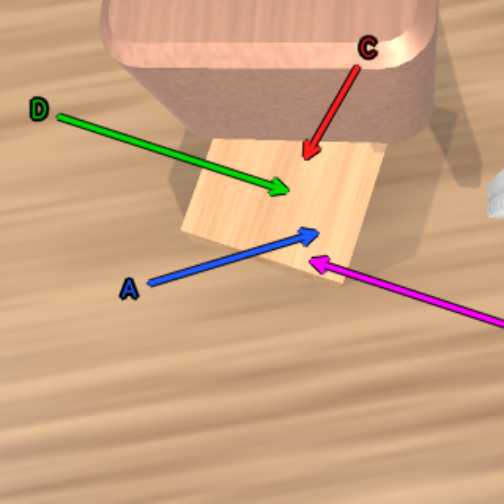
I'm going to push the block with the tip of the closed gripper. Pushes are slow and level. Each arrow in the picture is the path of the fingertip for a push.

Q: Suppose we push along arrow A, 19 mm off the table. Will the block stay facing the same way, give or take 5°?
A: No.
